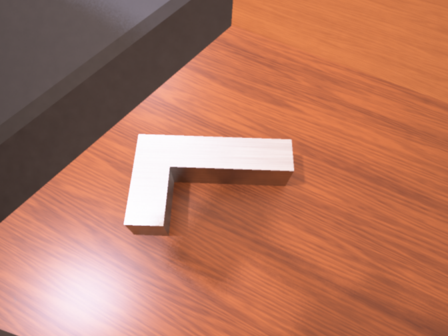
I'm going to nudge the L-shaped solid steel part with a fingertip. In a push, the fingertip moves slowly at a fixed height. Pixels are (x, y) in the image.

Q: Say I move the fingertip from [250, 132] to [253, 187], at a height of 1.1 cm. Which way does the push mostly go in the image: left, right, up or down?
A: down

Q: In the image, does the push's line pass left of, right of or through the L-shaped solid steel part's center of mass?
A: Right of it

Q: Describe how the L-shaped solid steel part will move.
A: It slides, and turns clockwise by about 30° (seen from above).
